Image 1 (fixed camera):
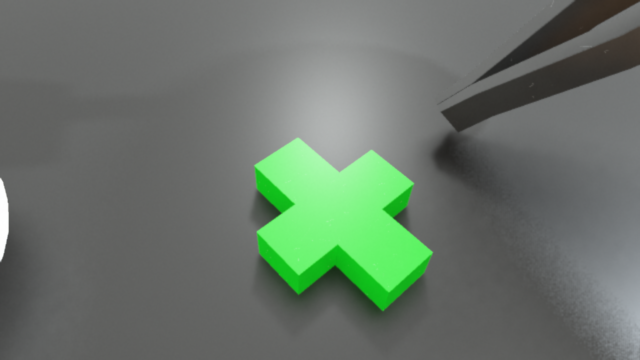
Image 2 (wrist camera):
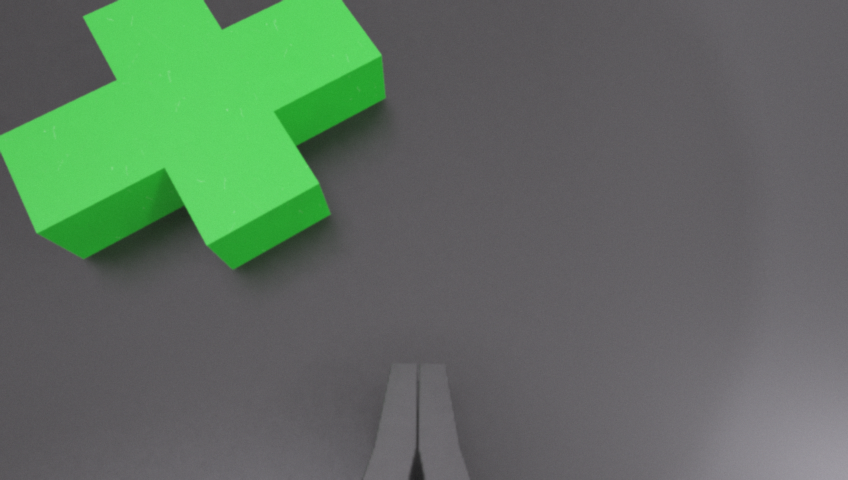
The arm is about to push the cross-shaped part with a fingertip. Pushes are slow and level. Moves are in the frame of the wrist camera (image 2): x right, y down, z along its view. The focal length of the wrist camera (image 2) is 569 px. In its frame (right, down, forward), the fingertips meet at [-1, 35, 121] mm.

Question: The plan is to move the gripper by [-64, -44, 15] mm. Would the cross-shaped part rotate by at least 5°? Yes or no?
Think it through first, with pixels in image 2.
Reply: The push goes from [417, 405] to [150, 205].
In image 2, it goes mostly left.
The center of mass is at [207, 116]. Projected to the push's height, it's at [202, 107].
The push's line passes below the center of mass.
Pushing left, below the center of mass, turns it clockwise.
Answer: Yes

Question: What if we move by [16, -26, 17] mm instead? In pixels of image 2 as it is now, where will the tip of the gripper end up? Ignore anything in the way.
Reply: [486, 277]

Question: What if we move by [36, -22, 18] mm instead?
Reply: [565, 293]
